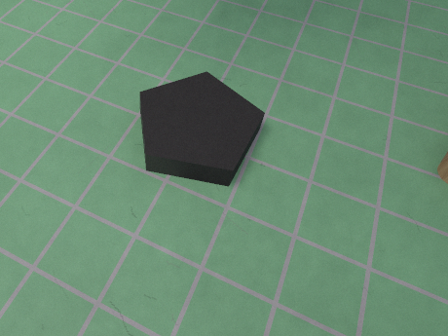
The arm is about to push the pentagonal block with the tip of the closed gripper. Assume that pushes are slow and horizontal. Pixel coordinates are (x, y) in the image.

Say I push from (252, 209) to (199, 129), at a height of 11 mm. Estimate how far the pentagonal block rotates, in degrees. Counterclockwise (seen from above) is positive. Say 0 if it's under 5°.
0
